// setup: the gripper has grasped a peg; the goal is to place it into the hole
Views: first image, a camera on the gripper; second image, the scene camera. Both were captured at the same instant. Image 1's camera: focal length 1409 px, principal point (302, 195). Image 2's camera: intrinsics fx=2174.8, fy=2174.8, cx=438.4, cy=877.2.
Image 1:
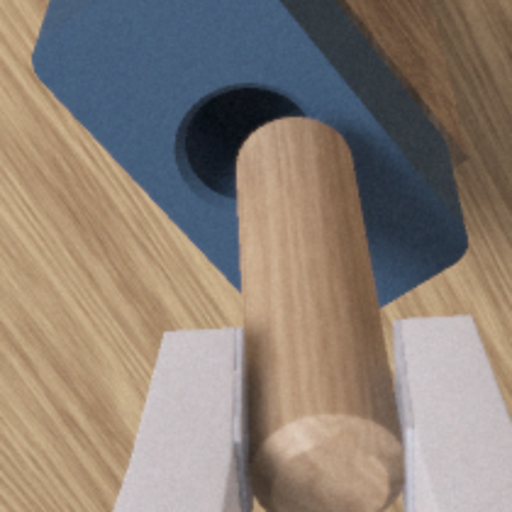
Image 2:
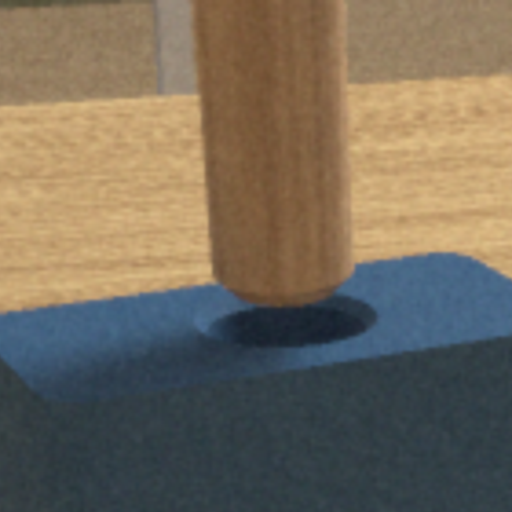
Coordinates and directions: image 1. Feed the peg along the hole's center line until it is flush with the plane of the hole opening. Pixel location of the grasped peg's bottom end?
(292, 141)
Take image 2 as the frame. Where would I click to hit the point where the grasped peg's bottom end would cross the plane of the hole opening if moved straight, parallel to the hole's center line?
(285, 334)
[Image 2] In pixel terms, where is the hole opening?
(286, 317)
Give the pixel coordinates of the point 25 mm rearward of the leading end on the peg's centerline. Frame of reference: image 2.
(271, 46)
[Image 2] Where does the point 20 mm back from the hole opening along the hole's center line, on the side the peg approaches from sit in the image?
(279, 132)
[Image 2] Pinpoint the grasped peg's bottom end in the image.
(284, 288)
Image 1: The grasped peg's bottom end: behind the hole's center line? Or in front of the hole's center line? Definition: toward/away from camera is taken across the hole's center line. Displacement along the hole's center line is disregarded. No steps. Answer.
In front
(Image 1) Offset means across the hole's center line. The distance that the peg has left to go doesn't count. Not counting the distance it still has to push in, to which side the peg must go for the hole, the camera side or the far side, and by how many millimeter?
To the far side, 1.4 mm.
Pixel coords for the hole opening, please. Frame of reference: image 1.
(250, 150)
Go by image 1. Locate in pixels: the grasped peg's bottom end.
(293, 160)
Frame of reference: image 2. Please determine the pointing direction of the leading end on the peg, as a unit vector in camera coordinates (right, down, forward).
[0.01, 0.83, 0.56]
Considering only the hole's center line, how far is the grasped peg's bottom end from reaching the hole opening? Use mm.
5.1 mm
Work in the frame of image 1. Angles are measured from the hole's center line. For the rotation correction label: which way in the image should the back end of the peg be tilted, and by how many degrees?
Left, 2°
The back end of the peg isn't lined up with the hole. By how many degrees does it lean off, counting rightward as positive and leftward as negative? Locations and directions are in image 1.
+2°
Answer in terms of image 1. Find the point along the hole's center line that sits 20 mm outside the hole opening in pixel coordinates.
(249, 231)
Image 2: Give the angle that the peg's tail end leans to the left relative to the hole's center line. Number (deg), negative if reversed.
1
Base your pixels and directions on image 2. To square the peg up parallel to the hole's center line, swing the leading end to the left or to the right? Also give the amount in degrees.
Left, 1°
